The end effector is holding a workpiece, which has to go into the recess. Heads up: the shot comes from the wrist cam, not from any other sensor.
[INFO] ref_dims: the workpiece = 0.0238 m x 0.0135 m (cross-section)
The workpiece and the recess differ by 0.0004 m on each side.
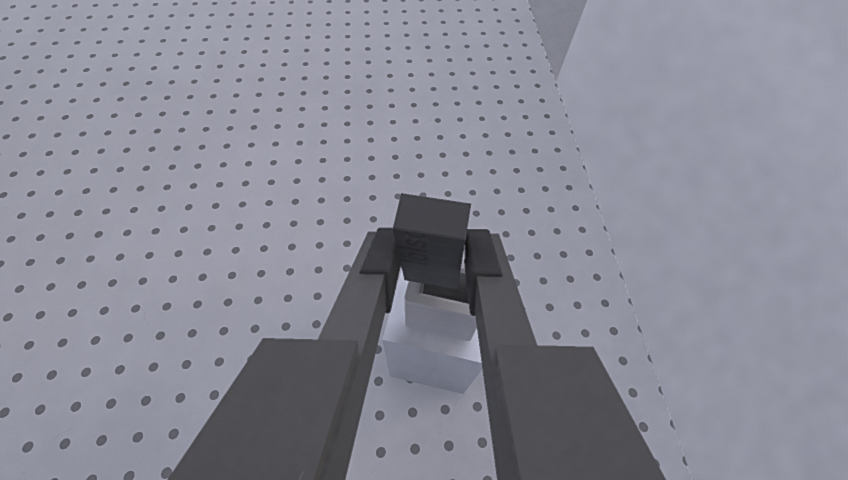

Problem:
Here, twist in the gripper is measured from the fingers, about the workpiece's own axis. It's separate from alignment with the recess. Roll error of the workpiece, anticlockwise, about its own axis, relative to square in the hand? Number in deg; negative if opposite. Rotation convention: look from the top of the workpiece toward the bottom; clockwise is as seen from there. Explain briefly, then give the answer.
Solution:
Across its bottom, its midline runs from [408, 266] to [458, 275]
Square in the fingers, that would run from [408, 270] to [459, 271]
So it's rolled about 9° clockwise
So: -9
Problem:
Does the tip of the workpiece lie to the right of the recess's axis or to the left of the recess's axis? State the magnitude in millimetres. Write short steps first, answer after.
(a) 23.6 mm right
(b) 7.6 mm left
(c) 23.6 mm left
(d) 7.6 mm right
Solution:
Bottom at [433, 270], recess at [448, 283]
Gap along the axis ≈ 6.1 mm
Pushed straight in, it lands at [432, 276]
Its miss has a component of 16.6 px to the left
Scale that way ≈ 2.19 px/mm
Offset = 16.6 / 2.19 = 7.6 mm
So: b
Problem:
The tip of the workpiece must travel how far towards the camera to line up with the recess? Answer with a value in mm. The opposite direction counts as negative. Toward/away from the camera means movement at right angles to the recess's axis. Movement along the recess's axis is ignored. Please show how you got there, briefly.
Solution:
Bottom at [433, 270], recess at [448, 283]
Gap along the axis ≈ 6.1 mm
Pushed straight in, it lands at [432, 276]
Its miss has a component of 3.7 px further from the camera
Scale that way ≈ 2.0 px/mm
Offset = 3.7 / 2.0 = 1.8 mm
So: 1.8
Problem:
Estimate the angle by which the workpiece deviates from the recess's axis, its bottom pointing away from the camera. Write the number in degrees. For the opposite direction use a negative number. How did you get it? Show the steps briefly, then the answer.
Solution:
Bottom at [433, 270]
50 mm back along its center line: [432, 221]
If it were straight, that would be at [441, 209]
The difference has a component of 12.6 px nearer to the camera
At about 2.5 px/mm, that's 12.6 / 2.5 = 5.0 mm
Its top leans asin(5.0 / 50) = 6° that way, so its bottom points further from the camera
So: 6
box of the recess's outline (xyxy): [418, 263, 477, 303]
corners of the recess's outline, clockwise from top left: [425, 263], [477, 274], [472, 303], [418, 291]
